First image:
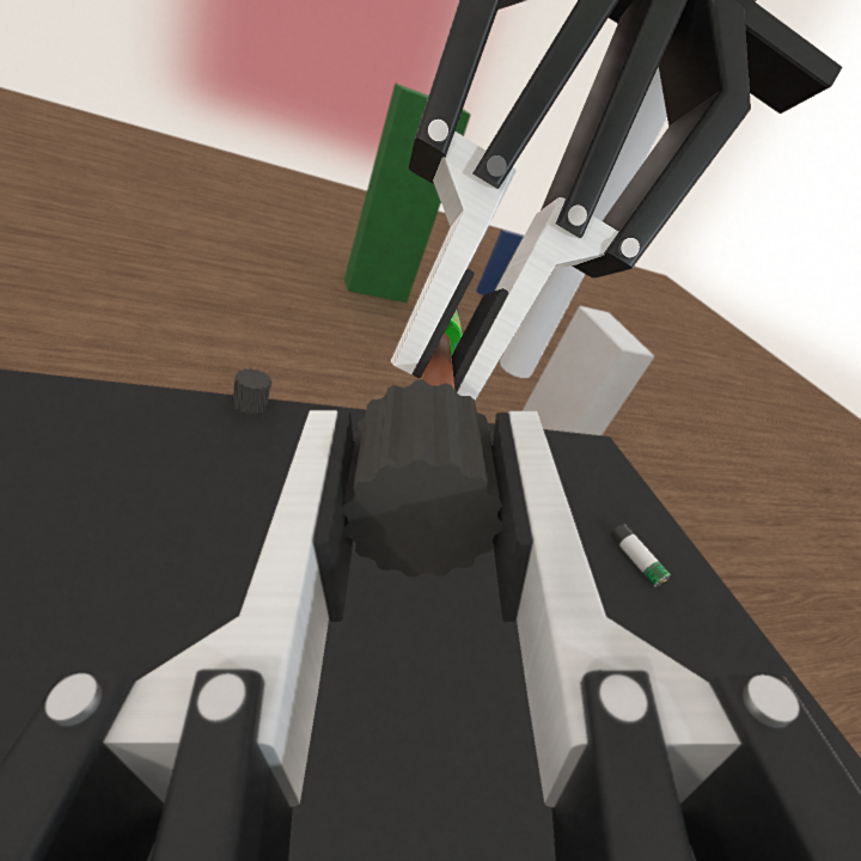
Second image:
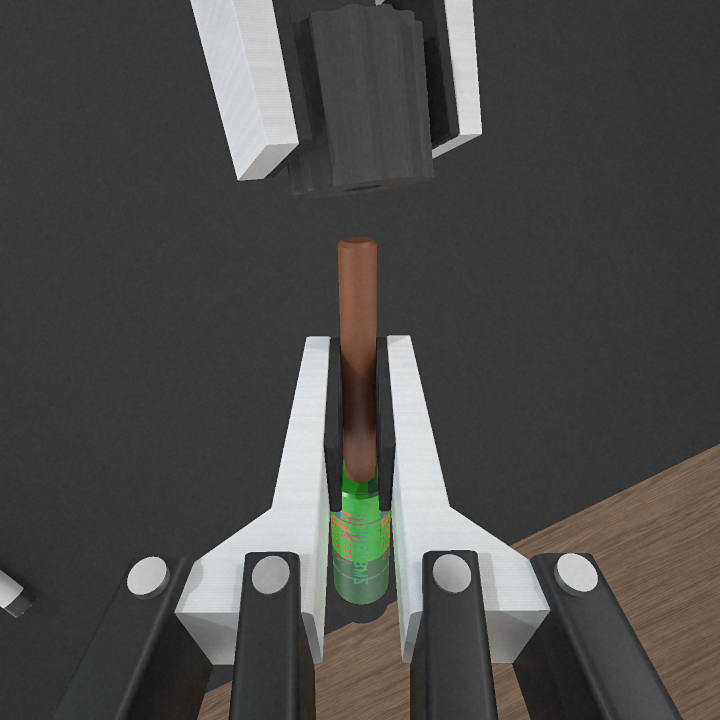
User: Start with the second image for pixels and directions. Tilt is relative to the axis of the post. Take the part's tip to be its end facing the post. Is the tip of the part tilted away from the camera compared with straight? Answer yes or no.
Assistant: no

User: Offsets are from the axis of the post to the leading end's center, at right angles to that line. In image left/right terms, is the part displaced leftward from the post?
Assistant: No

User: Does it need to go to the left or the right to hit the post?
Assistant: left

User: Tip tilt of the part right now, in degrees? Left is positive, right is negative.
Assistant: -7°

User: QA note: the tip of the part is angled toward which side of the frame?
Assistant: Right

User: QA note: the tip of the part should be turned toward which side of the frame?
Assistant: Left

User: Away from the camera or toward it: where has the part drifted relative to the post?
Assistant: Away from it

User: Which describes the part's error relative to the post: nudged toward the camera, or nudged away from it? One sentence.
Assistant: It's nudged away from the camera.

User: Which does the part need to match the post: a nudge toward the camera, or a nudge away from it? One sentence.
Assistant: It needs a nudge toward the camera.
